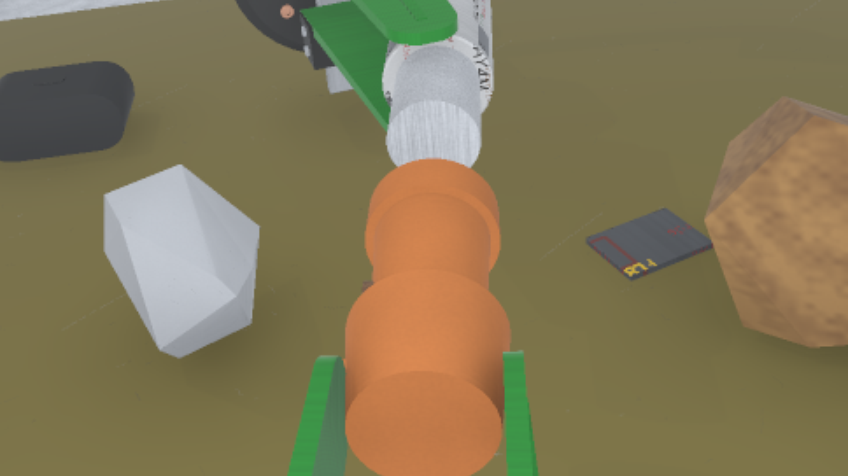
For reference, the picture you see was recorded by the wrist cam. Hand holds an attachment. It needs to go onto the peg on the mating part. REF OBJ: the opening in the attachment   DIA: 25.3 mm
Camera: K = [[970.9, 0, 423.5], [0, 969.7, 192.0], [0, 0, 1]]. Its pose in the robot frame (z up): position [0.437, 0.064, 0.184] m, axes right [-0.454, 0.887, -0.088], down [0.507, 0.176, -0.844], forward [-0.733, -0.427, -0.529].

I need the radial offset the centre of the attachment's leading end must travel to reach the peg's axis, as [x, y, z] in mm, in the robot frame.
[0.3, -0.4, 5.6]

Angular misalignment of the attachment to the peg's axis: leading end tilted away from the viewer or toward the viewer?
away

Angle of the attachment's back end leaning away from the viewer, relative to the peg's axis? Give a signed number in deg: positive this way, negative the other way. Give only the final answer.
-2

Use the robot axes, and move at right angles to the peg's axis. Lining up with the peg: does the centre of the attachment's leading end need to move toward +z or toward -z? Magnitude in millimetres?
+z, 5.6 mm

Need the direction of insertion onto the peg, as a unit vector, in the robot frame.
[-0.91, -0.41, 0.01]

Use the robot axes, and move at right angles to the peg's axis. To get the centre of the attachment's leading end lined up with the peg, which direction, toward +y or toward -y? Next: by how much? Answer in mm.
-y, 0.4 mm

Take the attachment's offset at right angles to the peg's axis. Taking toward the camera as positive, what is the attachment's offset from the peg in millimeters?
-5.5 mm

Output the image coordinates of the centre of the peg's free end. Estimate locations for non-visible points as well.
(433, 142)

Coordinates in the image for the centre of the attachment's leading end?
(433, 214)

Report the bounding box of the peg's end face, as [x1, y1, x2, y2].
[386, 100, 480, 181]

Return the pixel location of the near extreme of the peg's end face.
(436, 100)

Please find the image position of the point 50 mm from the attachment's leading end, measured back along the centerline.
(426, 357)

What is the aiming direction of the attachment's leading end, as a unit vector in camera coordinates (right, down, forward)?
[0.03, -0.52, 0.86]

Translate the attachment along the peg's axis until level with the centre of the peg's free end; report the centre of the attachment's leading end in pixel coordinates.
(437, 161)
